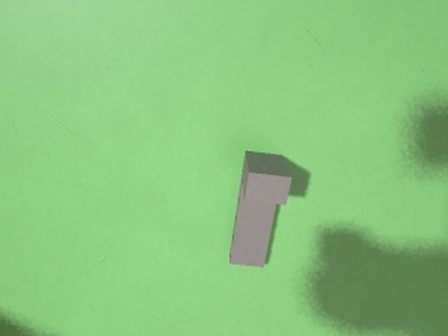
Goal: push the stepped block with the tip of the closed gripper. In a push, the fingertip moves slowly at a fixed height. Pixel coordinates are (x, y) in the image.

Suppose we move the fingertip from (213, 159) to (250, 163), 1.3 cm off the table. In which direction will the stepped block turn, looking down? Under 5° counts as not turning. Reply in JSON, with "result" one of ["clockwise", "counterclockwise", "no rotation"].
{"result": "clockwise"}
